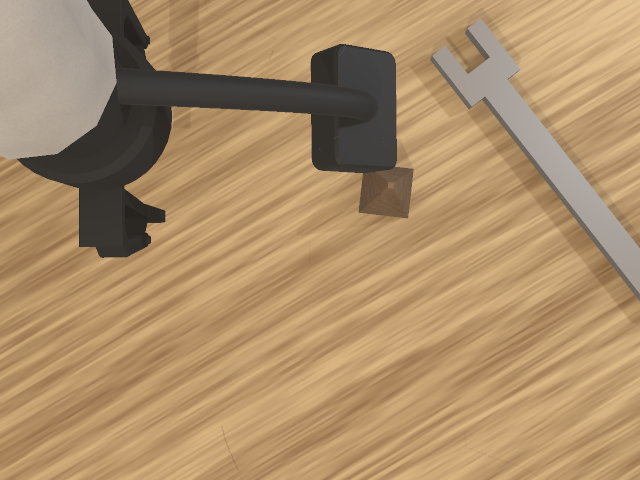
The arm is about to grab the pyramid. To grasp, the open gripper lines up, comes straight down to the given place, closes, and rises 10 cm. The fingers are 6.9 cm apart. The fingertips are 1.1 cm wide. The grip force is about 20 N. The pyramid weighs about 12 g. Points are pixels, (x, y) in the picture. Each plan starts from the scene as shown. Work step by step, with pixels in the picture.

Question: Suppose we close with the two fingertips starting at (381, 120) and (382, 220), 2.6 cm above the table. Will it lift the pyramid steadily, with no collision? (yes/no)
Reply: Way in: clear.
The fingers overlap it by 1.5 cm from their tips.
Width at the pads: 1.6 cm
Once gripped, the pads press on it about 25° from head-on.
Weight: about 12 g
Center of mass: (387, 189), 0.4 cm horizontally from the middle of where it's gripped
The pads can hold that.
Answer: yes

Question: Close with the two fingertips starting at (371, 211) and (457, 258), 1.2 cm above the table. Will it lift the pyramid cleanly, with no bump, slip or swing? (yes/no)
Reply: Way in: a finger hits the pyramid at (371, 201).
Answer: no

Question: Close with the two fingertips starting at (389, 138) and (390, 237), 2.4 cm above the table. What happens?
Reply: Way in: clear.
The fingers overlap it by 1.7 cm from their tips.
Width at the pads: 1.8 cm
Once gripped, the pads press on it about 20° from head-on.
Weight: about 12 g
Center of mass: (387, 189), 0.1 cm horizontally from the middle of where it's gripped
The pads can hold that.
Answer: It's held firmly, and lifts cleanly.

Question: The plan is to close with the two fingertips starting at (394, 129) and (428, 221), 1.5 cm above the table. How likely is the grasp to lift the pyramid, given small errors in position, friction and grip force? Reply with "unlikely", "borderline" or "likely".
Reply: Way in: clear.
The fingers overlap it by 0.5 cm from their tips.
They meet a corner or a slope.
That's too steep for friction to hold.
Answer: unlikely

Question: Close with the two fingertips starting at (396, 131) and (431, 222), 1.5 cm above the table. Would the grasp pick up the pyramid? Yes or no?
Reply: Way in: clear.
The fingers overlap it by 0.3 cm from their tips.
They meet a corner or a slope.
That's too steep for friction to hold.
Answer: No
